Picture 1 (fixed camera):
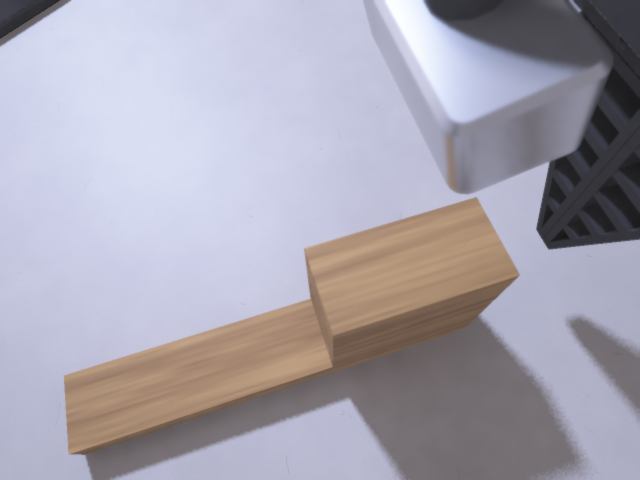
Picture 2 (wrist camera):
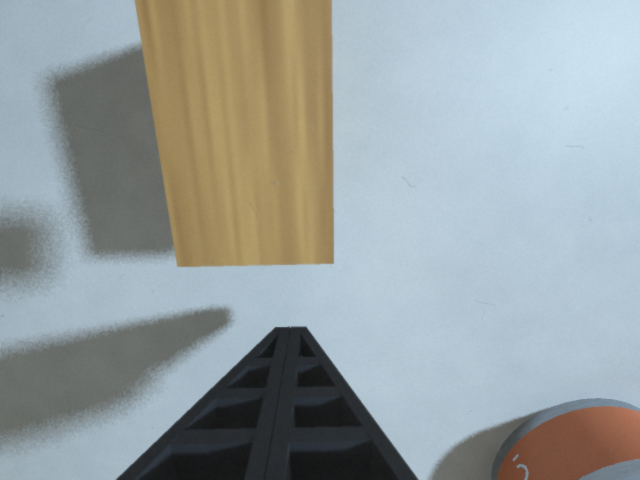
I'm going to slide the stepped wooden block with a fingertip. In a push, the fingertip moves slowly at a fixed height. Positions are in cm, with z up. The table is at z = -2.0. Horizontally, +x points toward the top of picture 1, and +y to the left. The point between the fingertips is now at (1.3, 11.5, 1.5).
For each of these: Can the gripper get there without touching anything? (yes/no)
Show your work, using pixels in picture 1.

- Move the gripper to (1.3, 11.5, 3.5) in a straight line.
Path of the gripper's tip: (550, 236) to (574, 212)
Height above the table: 3.5 cm to 5.5 cm
Nothing is in the way.
Answer: yes
